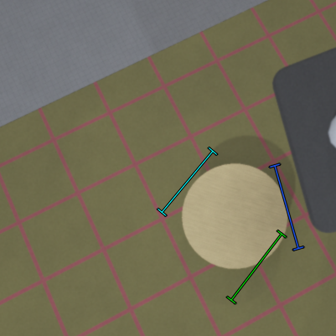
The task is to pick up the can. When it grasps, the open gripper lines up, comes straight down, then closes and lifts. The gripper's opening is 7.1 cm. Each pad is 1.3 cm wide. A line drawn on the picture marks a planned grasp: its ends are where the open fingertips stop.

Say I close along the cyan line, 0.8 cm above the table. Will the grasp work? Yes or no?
No
